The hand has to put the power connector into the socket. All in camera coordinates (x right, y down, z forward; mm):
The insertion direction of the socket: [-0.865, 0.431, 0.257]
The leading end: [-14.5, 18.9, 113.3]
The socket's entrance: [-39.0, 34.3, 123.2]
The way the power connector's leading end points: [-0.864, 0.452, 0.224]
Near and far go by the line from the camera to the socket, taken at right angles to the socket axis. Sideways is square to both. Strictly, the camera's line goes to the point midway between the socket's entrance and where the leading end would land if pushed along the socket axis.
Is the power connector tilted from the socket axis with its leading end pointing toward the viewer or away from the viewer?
Toward

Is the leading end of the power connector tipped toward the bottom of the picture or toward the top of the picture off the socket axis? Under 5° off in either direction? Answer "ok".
ok

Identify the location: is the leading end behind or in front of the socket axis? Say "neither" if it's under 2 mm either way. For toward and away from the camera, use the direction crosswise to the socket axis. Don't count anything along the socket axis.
In front

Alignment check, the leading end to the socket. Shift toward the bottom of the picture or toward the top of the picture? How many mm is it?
Down, 2.6 mm
